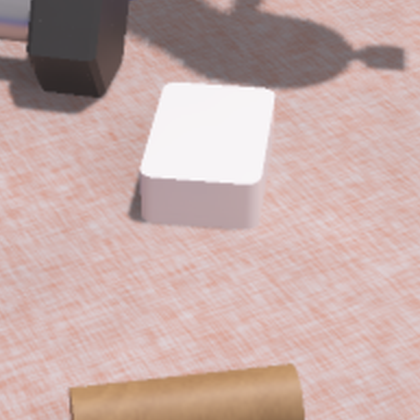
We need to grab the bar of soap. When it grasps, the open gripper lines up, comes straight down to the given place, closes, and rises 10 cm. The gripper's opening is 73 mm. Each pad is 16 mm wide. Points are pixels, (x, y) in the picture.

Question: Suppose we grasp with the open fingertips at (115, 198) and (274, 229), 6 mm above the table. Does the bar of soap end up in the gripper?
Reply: Yes
